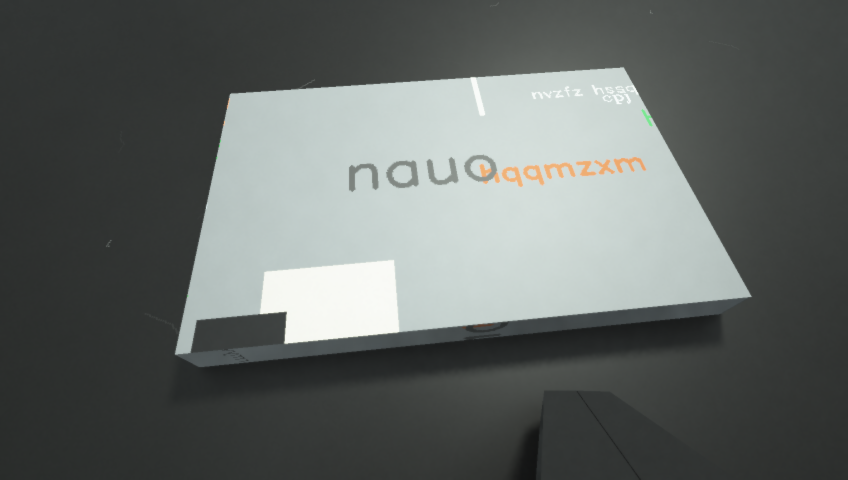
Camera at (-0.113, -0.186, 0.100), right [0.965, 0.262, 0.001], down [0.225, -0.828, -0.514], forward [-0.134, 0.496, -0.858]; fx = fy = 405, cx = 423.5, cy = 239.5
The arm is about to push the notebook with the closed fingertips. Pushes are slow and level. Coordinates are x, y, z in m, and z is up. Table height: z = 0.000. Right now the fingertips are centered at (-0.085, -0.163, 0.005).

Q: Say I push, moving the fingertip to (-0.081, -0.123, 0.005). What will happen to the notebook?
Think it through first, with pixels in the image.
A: The push goes from (572, 402) to (598, 252).
In the image, it goes mostly up.
The center of mass is at (448, 191).
The push's line passes right of the center of mass.
Pushing up, right of the center of mass, turns it counterclockwise.
Answer: It slides, and turns counterclockwise by about 15° (seen from above).
